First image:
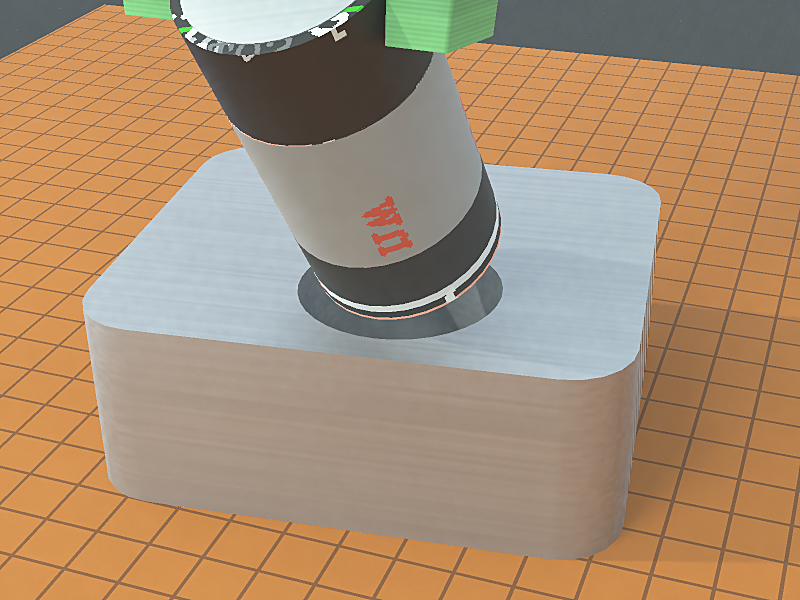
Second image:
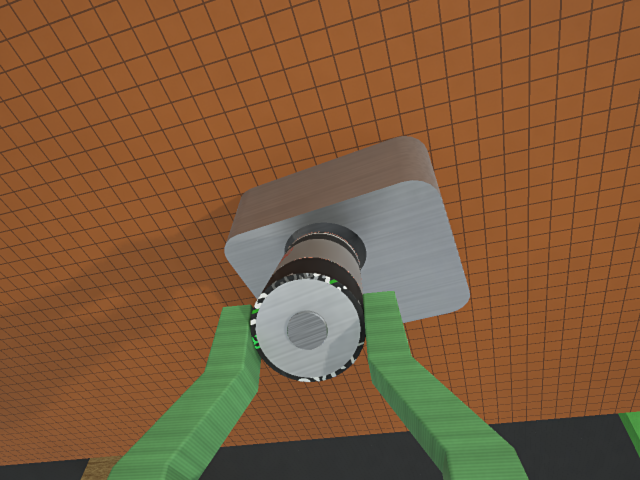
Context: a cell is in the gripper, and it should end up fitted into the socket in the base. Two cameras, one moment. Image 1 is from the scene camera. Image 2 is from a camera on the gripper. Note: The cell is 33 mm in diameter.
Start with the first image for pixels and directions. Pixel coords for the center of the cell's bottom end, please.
[407, 240]
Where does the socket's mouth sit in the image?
[400, 286]
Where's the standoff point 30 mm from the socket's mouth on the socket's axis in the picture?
[397, 125]
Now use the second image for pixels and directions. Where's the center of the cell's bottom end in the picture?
[320, 270]
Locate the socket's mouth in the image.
[325, 254]
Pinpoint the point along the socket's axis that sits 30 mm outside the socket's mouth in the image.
[322, 307]
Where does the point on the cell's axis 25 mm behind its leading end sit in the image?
[316, 289]
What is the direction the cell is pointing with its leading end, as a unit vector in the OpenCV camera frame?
[0.07, -0.20, 0.98]
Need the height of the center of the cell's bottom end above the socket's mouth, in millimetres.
9.3
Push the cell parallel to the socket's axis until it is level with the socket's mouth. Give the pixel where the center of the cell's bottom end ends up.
[321, 255]
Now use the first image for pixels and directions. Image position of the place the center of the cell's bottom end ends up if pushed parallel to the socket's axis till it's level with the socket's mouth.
[407, 288]
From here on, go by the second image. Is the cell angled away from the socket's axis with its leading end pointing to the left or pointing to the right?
right
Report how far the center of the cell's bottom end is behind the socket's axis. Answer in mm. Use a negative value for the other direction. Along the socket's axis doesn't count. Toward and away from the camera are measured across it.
+0.3
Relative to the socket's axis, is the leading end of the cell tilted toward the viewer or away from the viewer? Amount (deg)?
28 degrees away
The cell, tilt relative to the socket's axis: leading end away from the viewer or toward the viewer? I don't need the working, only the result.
away
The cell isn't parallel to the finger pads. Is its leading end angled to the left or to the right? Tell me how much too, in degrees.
2 degrees left
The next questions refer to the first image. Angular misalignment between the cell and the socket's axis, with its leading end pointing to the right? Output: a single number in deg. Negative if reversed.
+16
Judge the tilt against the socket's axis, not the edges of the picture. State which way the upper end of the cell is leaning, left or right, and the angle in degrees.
Left, 16 degrees
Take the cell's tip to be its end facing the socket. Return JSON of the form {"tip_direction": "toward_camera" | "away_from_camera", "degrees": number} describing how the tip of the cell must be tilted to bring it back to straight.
{"tip_direction": "toward_camera", "degrees": 24}
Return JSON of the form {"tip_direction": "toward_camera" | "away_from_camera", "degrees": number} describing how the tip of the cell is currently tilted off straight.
{"tip_direction": "away_from_camera", "degrees": 24}
